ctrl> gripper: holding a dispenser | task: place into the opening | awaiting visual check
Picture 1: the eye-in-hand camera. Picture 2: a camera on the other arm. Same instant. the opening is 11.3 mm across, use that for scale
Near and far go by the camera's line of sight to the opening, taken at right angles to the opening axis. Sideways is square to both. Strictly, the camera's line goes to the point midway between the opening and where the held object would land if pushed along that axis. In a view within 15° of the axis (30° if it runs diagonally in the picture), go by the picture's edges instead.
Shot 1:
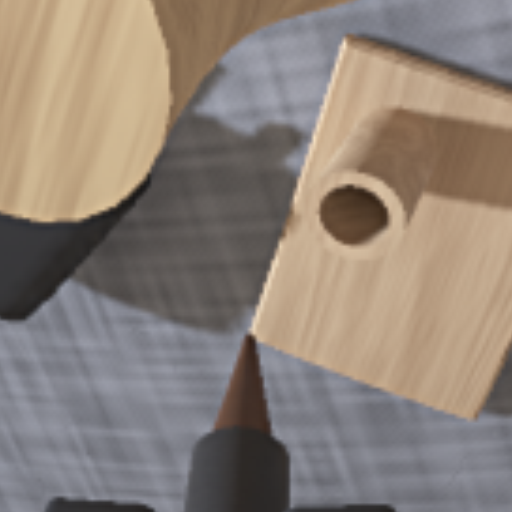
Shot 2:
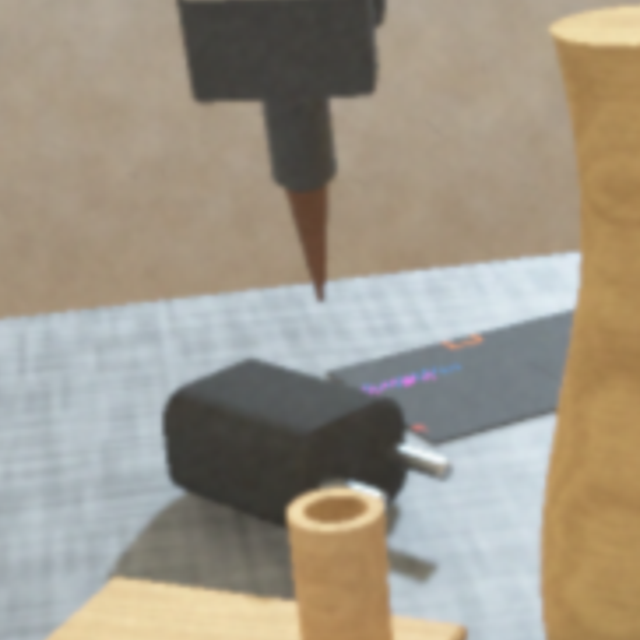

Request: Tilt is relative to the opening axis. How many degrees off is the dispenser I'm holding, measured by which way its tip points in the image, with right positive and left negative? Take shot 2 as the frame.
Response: 2°
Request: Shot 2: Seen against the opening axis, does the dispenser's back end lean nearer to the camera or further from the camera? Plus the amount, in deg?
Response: nearer, 18°
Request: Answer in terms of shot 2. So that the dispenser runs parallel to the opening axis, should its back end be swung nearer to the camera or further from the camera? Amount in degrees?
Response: further, 18°
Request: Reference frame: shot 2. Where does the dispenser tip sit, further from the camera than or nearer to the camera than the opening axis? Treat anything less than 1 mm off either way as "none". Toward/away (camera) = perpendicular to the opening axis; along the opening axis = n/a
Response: further
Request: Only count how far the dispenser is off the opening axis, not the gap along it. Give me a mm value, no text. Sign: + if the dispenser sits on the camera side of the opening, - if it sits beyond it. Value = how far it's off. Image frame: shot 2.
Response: -3.6
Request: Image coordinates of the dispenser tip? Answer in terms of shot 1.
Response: (250, 338)
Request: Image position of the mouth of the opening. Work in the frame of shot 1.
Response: (354, 216)
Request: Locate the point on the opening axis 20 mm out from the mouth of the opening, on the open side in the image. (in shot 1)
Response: (316, 280)
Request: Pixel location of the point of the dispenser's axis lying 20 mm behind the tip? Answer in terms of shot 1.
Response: (242, 434)
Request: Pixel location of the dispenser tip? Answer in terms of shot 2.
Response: (321, 299)
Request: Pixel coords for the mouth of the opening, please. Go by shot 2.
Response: (335, 509)
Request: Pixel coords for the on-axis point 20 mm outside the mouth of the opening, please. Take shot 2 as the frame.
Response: (326, 399)
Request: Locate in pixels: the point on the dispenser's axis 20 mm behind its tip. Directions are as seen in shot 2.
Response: (308, 197)
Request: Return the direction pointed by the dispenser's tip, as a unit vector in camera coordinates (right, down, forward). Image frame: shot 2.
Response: [0.08, 0.76, 0.65]
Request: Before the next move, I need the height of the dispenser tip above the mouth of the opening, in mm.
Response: 36.2 mm
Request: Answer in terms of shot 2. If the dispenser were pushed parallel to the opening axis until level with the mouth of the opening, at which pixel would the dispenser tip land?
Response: (338, 499)
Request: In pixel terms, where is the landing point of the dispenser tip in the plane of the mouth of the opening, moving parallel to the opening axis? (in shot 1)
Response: (331, 213)
